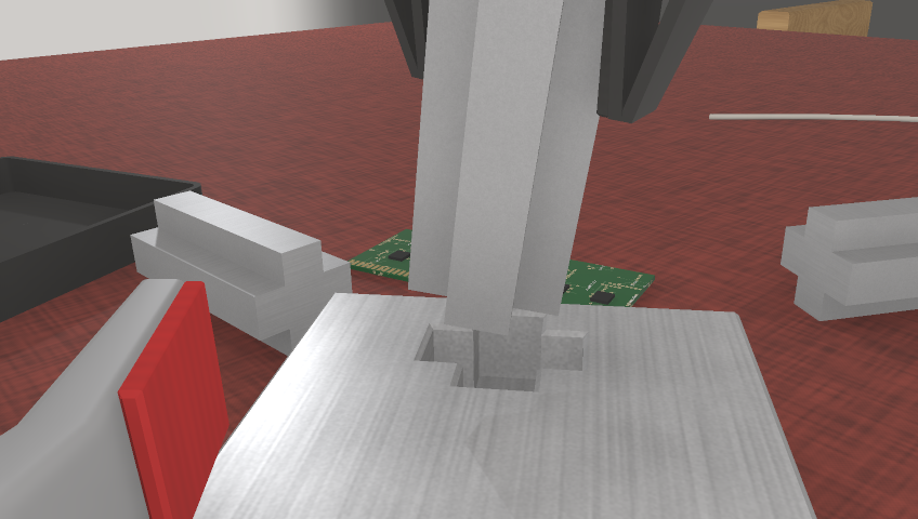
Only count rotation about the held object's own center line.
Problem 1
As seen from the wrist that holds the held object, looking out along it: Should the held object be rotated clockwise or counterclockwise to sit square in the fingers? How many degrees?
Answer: clockwise, 28°
